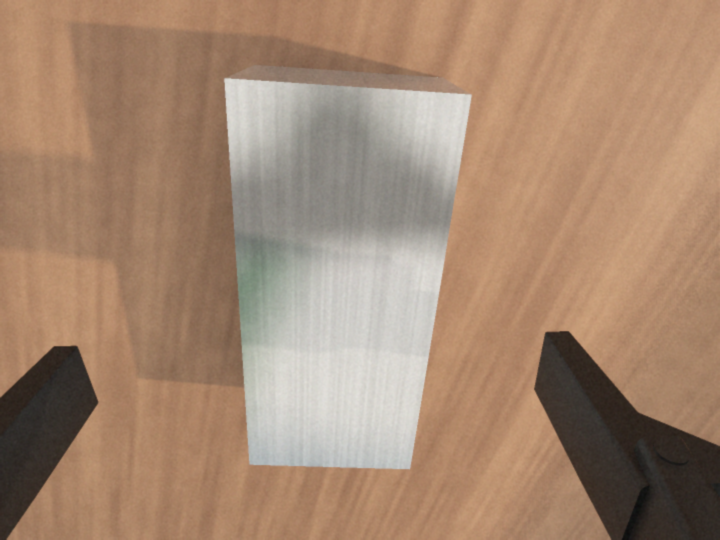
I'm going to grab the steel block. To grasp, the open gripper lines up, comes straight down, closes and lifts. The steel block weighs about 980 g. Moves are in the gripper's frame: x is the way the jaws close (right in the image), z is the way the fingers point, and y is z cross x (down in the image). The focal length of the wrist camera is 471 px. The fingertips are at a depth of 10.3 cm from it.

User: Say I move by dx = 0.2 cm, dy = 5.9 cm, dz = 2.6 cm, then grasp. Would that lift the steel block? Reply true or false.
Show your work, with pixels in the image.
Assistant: Open fingertips: (188, 465) and (490, 455)
Their height above the table: 1.1 cm
Way in: clear.
Between the pads: nothing. They close 0.9 cm to the side of it.
Answer: false
